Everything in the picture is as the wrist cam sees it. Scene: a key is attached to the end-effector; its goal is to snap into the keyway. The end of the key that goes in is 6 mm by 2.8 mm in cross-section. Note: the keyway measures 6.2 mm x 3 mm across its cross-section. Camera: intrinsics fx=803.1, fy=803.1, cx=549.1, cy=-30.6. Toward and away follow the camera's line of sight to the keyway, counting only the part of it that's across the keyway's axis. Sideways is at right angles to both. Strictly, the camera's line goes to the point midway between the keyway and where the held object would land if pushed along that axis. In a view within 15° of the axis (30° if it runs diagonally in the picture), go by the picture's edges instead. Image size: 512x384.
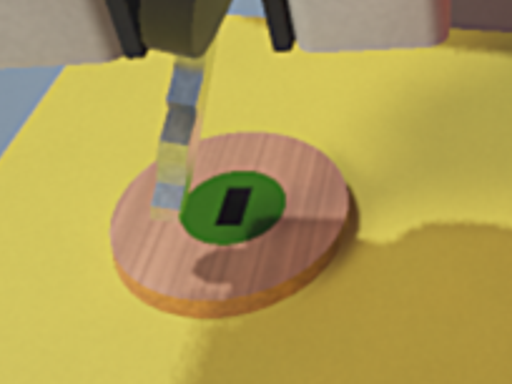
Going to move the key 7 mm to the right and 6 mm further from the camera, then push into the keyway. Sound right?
Not yet. Tilt the key's tail end 11 deg to the left, pivoting on its tip. Then make that move, and push it straight in.
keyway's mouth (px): [234, 206]
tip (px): [167, 215]
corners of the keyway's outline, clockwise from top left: [227, 186], [253, 187], [241, 226], [214, 225]
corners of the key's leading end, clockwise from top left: [156, 206], [183, 211], [178, 223], [150, 219]
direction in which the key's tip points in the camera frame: [-0.32, 0.85, 0.41]
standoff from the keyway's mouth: 7 mm
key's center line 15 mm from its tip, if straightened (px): [152, 106]
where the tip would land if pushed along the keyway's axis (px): [173, 258]
